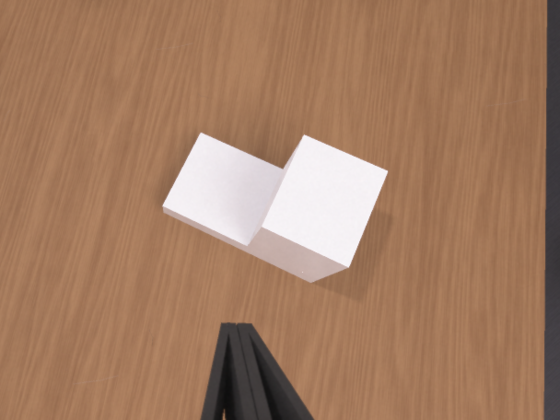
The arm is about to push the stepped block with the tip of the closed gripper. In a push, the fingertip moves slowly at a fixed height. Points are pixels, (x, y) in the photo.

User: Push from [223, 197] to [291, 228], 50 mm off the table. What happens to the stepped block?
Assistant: It slides, and turns counterclockwise by about 30° (seen from above).
